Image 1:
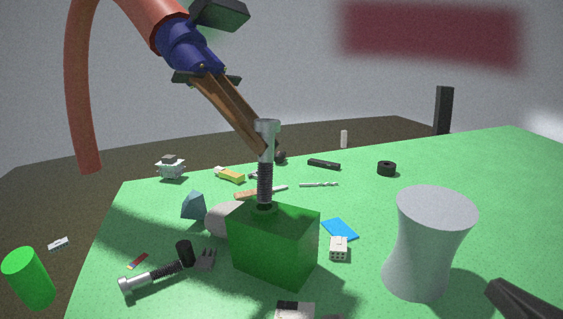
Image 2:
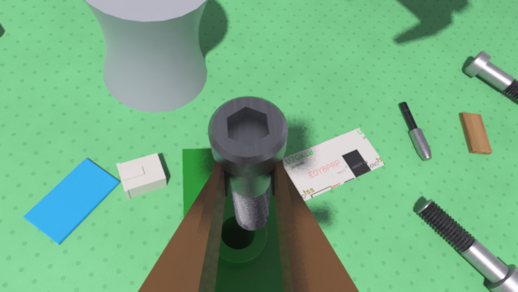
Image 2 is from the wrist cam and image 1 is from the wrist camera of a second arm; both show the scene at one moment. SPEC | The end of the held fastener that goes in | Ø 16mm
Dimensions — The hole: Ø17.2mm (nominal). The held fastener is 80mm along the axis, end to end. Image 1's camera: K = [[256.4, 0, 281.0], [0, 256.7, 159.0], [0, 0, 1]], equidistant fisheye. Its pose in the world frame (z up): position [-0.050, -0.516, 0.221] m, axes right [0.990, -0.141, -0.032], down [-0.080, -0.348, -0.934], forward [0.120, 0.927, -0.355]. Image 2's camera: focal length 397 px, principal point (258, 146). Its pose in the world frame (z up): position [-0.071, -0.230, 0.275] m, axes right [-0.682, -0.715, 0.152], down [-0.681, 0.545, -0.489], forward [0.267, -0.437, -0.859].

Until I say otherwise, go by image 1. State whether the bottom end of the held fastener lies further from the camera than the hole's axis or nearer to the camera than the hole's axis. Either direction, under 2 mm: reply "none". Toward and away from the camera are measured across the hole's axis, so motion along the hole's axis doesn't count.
Nearer

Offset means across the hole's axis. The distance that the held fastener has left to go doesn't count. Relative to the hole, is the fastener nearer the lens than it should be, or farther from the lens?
Nearer

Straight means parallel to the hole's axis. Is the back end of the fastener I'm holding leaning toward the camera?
No.

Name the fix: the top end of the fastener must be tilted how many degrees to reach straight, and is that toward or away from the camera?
7 degrees toward the camera

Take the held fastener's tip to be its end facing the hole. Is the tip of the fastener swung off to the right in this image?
No.

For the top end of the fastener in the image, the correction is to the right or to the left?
left

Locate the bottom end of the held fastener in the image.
(264, 200)

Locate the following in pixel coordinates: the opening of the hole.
(264, 206)

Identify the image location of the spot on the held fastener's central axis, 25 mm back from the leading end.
(265, 176)

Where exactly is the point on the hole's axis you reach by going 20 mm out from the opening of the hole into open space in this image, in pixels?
(263, 189)

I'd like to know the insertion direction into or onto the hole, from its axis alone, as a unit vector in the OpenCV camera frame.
[0.03, 0.93, 0.36]

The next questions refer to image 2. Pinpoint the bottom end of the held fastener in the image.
(252, 215)

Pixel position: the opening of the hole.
(237, 232)

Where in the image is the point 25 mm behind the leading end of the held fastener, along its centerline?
(251, 195)

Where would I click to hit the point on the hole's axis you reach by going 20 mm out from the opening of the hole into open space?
(242, 218)

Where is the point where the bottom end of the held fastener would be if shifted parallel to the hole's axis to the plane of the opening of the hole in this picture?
(249, 222)

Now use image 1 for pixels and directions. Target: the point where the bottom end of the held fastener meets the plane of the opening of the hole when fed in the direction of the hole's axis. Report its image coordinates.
(264, 210)

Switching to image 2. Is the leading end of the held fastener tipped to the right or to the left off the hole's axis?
Right

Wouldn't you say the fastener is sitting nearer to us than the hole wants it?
No
